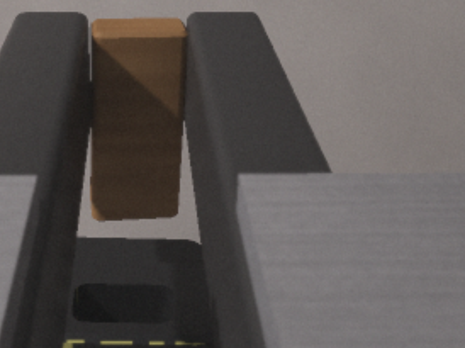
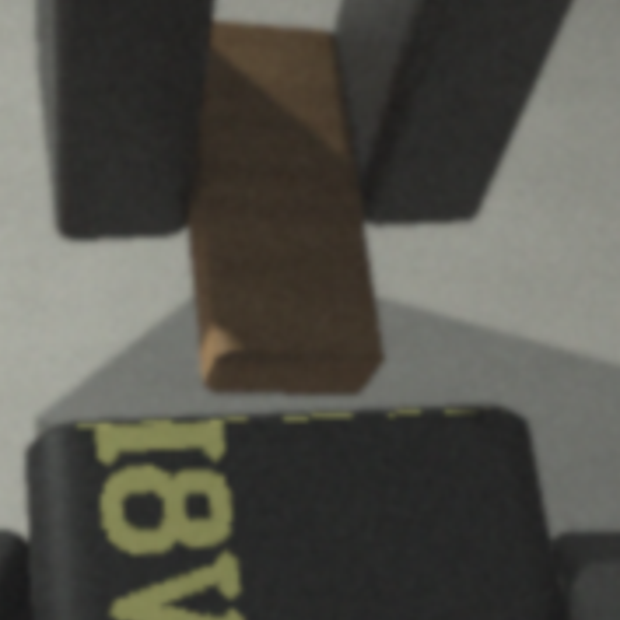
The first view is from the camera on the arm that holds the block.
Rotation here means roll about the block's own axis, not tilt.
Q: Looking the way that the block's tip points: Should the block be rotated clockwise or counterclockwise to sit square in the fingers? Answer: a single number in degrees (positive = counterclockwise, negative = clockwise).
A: -7
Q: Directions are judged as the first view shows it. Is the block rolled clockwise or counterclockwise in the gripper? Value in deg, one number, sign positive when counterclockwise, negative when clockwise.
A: 7
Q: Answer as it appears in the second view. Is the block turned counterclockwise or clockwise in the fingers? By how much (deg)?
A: Clockwise, 7°
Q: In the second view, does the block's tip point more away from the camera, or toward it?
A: Toward
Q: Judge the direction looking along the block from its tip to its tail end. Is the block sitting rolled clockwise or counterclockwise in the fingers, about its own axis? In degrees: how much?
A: Clockwise, 7°
